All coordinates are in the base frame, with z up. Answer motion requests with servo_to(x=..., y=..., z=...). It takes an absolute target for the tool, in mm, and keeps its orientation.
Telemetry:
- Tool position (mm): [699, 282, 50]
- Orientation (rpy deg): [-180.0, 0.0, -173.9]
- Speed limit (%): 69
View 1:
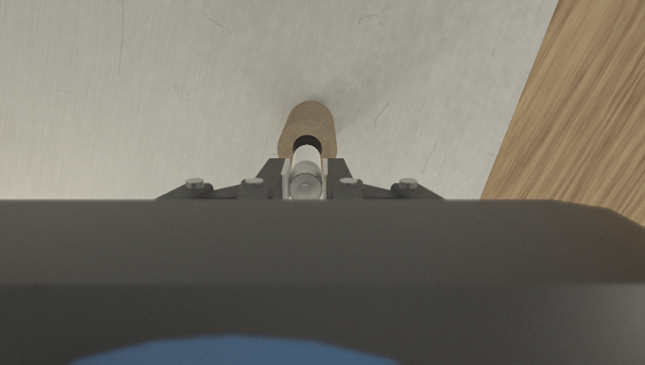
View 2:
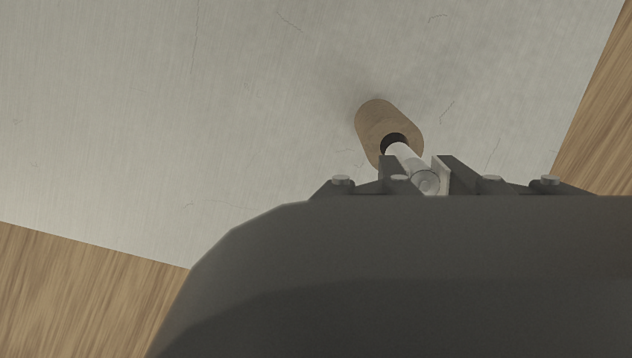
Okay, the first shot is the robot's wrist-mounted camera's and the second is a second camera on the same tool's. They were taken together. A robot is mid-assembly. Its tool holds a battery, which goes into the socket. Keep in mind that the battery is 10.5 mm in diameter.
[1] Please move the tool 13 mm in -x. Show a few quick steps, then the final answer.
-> Now at [699, 282, 50]
Move by [-13, 0, 0]
x: 699 - 13 = 686
y: 282 + 0 = 282
z: 50 + 0 = 50
So: servo_to(x=686, y=282, z=50)
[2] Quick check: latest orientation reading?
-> [-180.0, 0.0, -173.9]
